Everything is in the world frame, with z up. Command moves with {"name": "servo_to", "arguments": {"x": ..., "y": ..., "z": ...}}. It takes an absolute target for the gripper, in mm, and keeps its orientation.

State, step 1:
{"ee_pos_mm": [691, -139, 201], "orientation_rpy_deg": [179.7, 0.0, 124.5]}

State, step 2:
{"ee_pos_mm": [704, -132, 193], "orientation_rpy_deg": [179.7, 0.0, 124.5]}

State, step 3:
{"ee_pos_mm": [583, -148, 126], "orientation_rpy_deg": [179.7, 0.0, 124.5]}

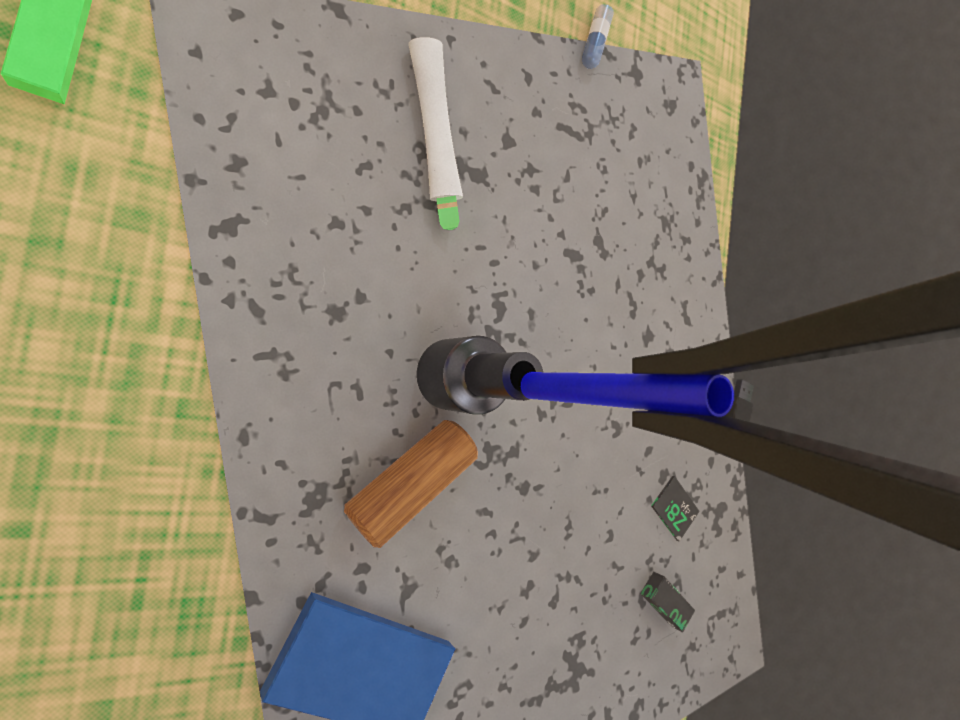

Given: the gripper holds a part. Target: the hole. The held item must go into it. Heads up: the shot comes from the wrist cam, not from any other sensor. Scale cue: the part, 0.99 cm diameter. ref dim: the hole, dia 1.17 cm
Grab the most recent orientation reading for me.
[179.7, 0.0, 124.5]
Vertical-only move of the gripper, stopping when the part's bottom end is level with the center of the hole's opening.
{"name": "servo_to", "arguments": {"x": 583, "y": -148, "z": 123}}
